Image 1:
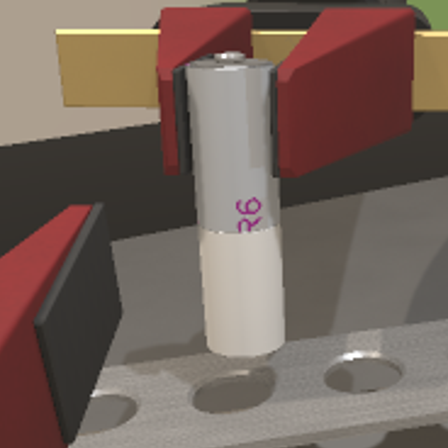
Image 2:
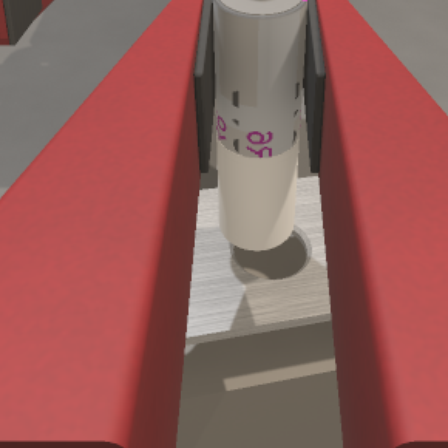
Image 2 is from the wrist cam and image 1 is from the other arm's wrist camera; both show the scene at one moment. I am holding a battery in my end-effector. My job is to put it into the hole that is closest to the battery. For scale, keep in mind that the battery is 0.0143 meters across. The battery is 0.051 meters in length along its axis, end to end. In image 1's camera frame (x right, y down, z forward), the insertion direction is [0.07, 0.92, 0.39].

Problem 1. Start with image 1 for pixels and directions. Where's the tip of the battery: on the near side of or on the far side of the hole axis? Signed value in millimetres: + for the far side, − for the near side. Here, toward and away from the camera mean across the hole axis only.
1.2
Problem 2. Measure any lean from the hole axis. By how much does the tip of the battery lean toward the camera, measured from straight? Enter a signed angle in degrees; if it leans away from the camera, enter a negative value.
2°
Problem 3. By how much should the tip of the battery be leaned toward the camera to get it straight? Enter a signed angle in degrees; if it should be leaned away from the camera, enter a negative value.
-2°
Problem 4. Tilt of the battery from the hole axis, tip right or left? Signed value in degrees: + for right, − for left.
-4
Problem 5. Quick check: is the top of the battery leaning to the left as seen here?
No.
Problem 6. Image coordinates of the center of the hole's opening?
(231, 390)
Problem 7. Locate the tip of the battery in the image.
(246, 342)
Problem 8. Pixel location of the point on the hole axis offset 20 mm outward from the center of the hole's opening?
(217, 291)
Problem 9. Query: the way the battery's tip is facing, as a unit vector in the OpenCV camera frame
[0.01, 0.94, 0.35]
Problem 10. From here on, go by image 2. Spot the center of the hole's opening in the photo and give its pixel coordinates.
(270, 246)
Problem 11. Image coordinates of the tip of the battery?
(256, 222)
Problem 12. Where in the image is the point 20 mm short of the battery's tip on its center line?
(257, 143)
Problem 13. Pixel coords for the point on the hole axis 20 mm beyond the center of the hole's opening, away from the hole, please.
(279, 170)
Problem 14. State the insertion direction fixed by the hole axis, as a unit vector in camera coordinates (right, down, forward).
[-0.07, 0.85, 0.52]
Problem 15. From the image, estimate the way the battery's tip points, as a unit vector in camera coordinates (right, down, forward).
[-0.01, 0.83, 0.56]
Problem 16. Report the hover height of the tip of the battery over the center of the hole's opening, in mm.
8.7
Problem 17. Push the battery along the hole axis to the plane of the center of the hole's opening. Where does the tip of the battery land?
(253, 254)
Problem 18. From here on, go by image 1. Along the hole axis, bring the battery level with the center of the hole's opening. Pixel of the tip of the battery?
(251, 384)
